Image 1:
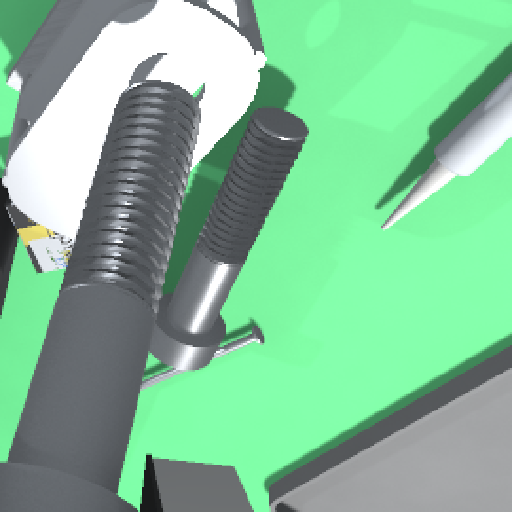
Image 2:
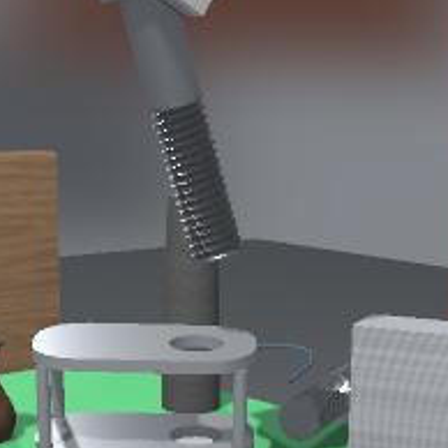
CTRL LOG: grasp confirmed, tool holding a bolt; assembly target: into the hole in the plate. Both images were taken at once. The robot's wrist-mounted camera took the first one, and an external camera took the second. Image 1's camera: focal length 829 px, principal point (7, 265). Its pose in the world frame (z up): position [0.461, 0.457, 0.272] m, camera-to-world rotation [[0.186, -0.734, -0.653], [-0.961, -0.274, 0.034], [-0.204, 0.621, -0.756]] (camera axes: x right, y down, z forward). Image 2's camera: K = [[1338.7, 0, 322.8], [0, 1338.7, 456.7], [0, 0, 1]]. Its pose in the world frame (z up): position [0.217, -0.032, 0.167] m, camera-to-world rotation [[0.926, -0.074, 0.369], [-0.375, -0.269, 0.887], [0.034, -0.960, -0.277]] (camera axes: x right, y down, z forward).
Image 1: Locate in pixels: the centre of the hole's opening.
(166, 86)
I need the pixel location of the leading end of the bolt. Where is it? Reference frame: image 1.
(159, 110)
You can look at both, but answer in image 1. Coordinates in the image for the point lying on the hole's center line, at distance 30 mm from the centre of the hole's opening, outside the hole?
(170, 151)
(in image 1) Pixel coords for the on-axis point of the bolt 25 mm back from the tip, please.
(137, 192)
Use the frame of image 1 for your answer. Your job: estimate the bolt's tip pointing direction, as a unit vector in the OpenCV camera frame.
[0.28, -0.79, 0.54]
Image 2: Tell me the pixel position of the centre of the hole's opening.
(196, 343)
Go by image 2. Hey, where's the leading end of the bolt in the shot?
(219, 255)
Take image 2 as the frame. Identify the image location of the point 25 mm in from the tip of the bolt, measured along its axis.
(200, 189)
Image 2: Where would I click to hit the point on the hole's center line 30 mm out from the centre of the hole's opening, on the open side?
(196, 263)
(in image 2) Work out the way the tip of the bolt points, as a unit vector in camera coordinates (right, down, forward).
[0.24, 0.91, 0.34]
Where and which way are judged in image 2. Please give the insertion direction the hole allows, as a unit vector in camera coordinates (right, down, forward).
[-0.04, 0.93, 0.38]
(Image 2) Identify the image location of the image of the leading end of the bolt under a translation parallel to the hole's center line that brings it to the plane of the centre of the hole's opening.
(218, 336)
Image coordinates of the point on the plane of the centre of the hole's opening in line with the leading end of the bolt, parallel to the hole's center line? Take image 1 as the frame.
(156, 45)
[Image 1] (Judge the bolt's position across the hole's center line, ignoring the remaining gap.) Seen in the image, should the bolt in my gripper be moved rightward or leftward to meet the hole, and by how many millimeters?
Rightward, 2.2 mm
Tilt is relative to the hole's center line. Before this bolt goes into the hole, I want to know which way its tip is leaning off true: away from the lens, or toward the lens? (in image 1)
Toward the lens
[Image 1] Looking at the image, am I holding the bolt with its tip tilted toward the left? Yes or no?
No
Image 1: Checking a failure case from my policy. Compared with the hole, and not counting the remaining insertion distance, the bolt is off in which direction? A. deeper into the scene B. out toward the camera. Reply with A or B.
B
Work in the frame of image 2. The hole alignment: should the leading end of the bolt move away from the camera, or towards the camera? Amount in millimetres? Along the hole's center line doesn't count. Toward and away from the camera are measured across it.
9.0 mm towards
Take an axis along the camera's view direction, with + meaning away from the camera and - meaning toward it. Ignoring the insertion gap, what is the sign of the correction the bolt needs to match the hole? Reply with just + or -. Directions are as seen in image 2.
-
